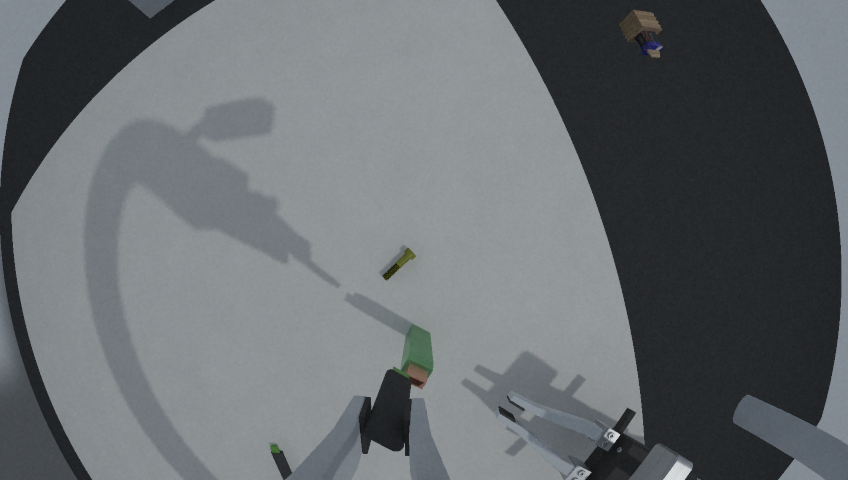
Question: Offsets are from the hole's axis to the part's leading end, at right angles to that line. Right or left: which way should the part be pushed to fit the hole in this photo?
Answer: It should be pushed to the right.

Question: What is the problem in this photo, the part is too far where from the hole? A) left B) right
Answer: A

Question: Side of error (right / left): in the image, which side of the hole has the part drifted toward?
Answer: Left

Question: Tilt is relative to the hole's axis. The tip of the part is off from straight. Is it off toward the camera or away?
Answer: away

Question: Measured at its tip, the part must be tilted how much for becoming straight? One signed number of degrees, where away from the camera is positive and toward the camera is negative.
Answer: -13°

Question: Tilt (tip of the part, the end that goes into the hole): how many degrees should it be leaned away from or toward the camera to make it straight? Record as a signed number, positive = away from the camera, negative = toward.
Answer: -13°

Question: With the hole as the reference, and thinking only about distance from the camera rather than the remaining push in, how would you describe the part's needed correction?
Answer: Further from the camera

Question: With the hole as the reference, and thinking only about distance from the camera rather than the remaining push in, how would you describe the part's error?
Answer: Closer to the camera than the target

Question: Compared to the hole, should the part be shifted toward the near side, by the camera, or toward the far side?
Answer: Toward the far side, 9 mm.
